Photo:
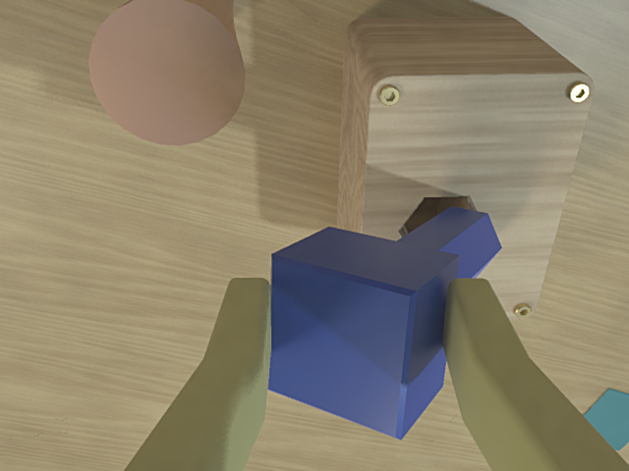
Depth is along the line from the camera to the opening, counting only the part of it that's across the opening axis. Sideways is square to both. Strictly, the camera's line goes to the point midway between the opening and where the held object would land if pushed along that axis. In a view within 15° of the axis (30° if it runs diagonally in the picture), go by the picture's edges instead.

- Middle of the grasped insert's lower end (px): (465, 240)
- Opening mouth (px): (441, 229)
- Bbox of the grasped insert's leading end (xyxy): [432, 207, 500, 273]
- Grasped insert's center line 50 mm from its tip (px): (405, 288)
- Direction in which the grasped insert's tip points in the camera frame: [0.51, -0.25, 0.83]
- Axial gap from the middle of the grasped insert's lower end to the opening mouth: 7 mm
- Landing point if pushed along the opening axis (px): (459, 228)
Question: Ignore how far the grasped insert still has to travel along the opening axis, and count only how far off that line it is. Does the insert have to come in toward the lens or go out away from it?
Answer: in
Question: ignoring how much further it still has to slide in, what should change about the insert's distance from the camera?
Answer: make it closer
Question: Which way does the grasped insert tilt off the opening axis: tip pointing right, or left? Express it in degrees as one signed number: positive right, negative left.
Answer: 23
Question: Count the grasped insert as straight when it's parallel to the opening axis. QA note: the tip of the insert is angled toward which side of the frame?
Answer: Right
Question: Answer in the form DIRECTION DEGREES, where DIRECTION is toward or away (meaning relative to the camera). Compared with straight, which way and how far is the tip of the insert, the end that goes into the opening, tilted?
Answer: away 32
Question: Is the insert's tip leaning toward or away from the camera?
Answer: It's leaning away from the camera.
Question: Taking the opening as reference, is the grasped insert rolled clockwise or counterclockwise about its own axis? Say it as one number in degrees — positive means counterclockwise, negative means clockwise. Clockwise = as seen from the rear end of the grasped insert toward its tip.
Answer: 2
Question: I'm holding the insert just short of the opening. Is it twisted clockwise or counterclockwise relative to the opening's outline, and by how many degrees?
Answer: Counterclockwise, 2 degrees.
